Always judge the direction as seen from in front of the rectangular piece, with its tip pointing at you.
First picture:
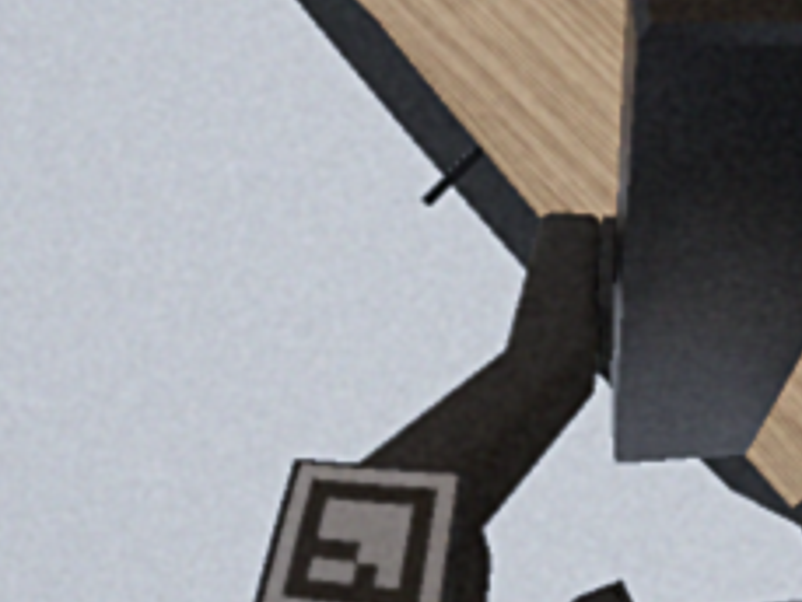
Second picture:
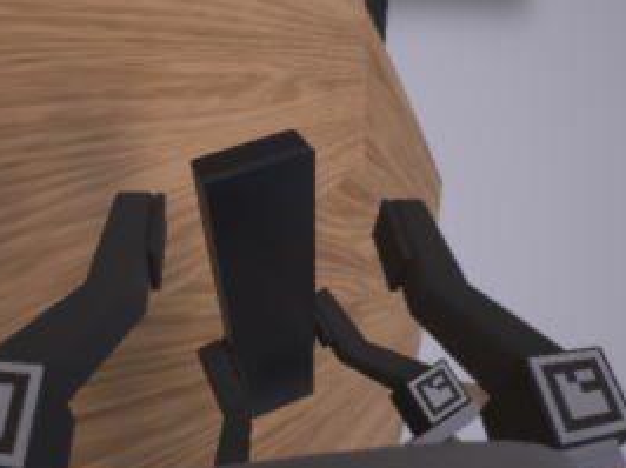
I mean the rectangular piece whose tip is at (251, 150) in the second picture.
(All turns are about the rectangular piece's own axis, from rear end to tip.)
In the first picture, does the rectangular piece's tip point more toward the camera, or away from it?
away
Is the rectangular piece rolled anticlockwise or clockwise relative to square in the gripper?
clockwise
